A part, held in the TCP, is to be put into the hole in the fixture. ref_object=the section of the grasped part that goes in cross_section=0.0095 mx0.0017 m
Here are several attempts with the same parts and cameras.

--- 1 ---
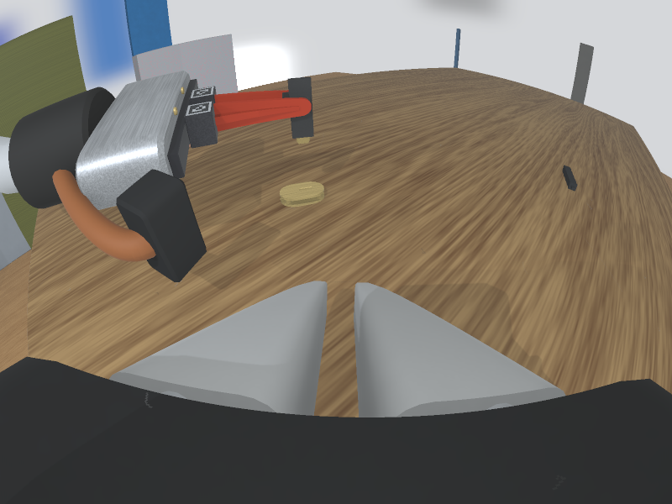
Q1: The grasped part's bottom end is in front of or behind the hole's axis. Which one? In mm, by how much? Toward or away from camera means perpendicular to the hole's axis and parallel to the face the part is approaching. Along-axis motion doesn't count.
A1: in front, 4.4 mm
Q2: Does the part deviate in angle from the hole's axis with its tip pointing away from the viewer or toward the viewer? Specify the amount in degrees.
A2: 0°
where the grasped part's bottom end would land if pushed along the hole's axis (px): (307, 190)

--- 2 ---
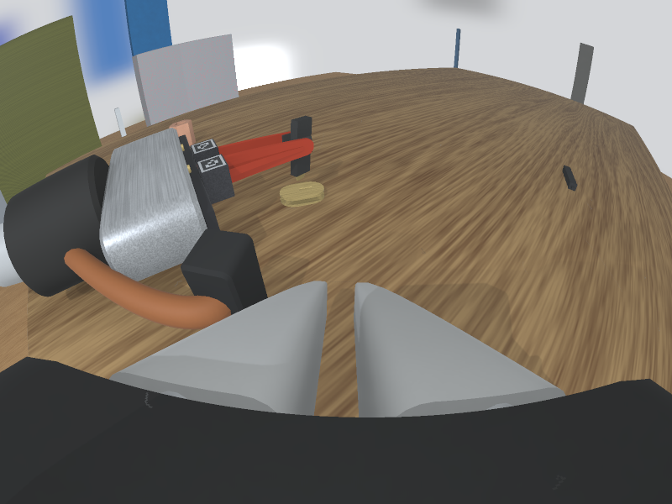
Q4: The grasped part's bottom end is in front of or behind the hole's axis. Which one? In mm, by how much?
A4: in front, 5.2 mm
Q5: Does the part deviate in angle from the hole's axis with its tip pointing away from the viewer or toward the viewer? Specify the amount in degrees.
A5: away, 1°
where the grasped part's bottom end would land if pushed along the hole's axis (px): (301, 191)

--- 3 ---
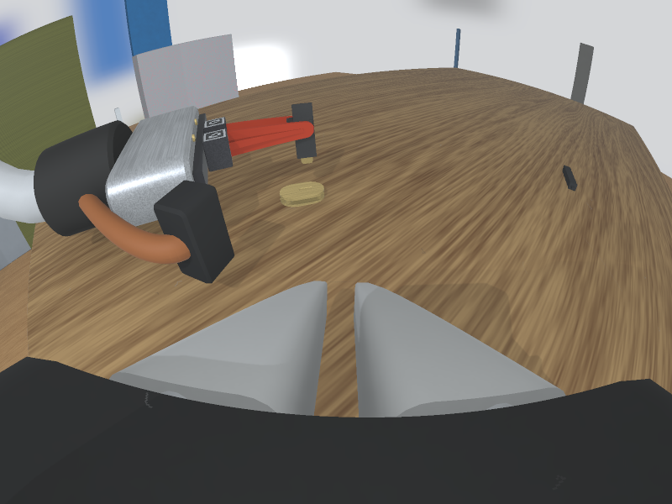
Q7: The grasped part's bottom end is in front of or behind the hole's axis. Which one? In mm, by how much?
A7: behind, 9.2 mm
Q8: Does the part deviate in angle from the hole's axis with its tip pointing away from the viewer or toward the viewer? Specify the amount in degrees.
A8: toward, 9°
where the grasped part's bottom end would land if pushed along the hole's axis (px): (308, 182)

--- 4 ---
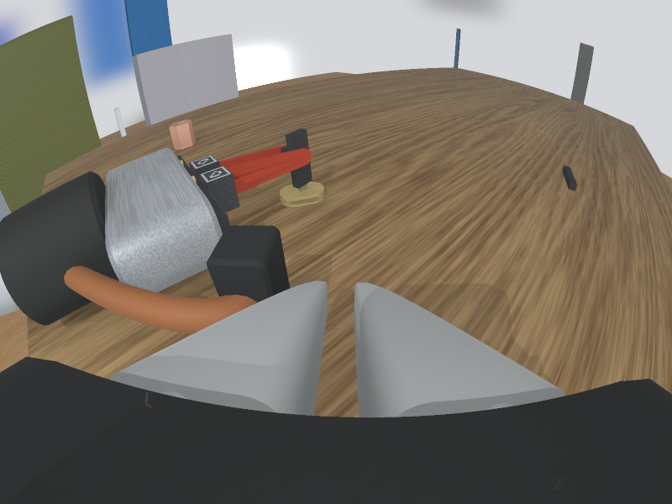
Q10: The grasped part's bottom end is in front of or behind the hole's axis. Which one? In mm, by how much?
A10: in front, 4.0 mm
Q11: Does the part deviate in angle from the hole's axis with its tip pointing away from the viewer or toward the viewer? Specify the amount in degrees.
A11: away, 3°
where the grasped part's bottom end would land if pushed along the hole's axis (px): (303, 190)
